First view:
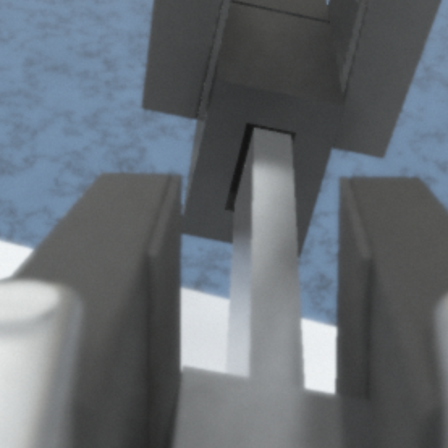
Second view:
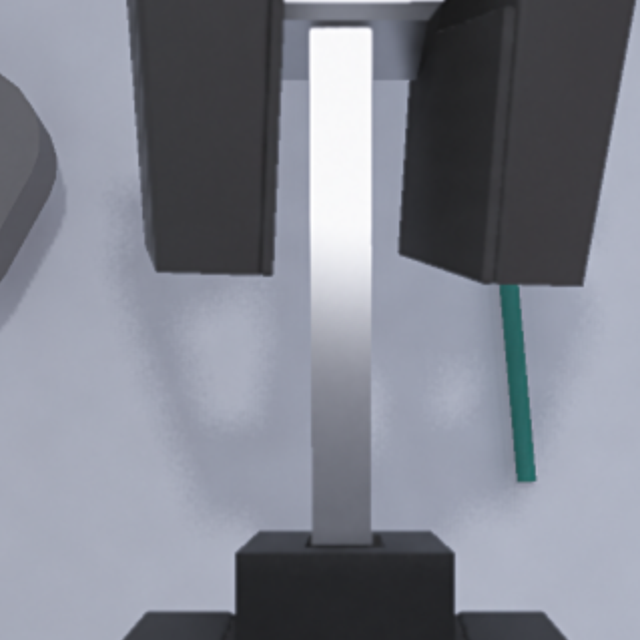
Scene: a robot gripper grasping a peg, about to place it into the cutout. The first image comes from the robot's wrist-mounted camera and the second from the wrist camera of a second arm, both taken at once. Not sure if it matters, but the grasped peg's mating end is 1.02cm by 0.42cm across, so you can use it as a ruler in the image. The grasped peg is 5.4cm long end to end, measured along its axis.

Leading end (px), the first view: [262, 170]
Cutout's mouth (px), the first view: [259, 172]
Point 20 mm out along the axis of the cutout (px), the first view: [258, 292]
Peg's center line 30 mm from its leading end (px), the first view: [261, 375]
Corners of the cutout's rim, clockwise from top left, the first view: [246, 122], [296, 132], [272, 219], [224, 209]
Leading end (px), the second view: [341, 538]
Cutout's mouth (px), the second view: [345, 540]
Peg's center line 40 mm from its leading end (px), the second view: [340, 12]
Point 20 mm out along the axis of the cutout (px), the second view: [345, 275]
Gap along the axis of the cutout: 0.2 mm
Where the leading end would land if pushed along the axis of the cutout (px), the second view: [341, 540]
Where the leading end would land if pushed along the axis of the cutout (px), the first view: [262, 169]
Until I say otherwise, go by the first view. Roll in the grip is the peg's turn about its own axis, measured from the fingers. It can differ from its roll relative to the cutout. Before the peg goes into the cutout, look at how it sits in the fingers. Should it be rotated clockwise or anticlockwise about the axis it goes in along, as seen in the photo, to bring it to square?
It should be rotated anticlockwise.
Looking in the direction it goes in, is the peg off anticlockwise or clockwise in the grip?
clockwise
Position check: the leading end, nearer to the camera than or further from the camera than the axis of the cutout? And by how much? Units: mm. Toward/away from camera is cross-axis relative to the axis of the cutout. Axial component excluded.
Nearer, 0.3 mm
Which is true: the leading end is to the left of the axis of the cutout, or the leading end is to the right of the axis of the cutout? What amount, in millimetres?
Right, 0.3 mm
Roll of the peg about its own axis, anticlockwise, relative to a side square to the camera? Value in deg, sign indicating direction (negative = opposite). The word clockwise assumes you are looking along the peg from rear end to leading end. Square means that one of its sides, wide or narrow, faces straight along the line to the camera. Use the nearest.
-12.7
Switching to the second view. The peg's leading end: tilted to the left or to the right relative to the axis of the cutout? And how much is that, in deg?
Right, 0.1°
